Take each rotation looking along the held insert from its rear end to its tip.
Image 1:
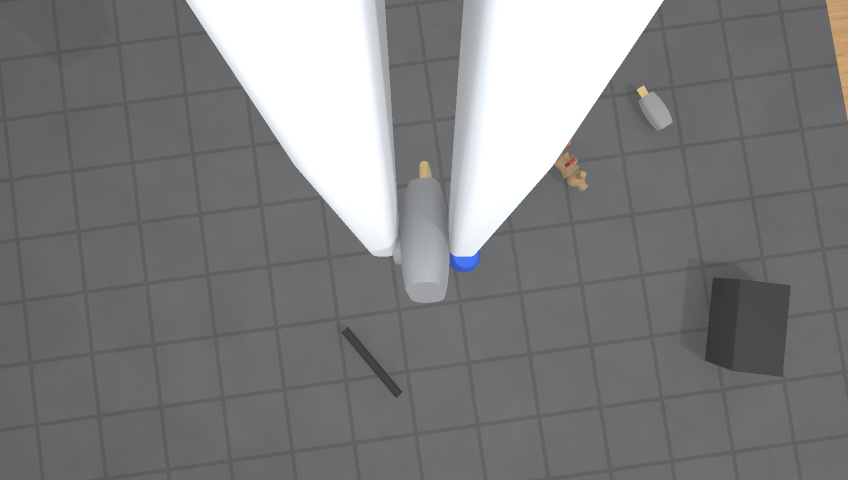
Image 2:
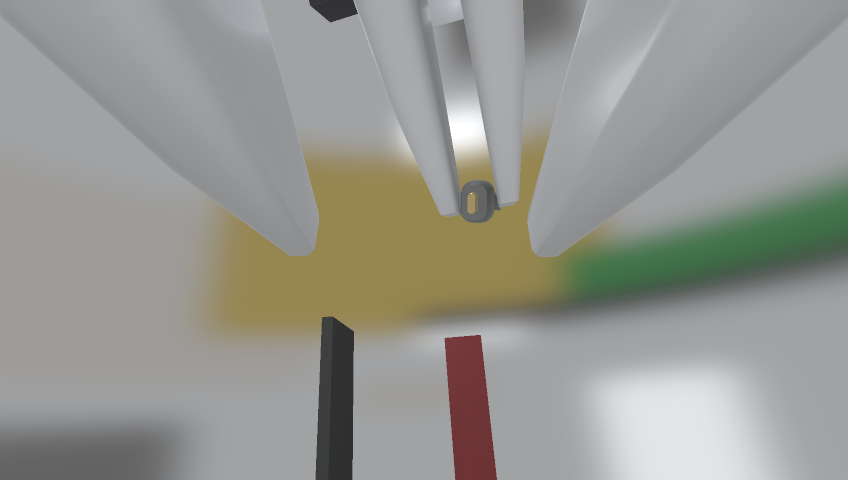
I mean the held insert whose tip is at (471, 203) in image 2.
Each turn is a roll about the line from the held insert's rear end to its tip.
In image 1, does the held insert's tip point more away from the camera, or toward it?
away
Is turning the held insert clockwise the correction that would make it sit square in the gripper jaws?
yes
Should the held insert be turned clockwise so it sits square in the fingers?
yes
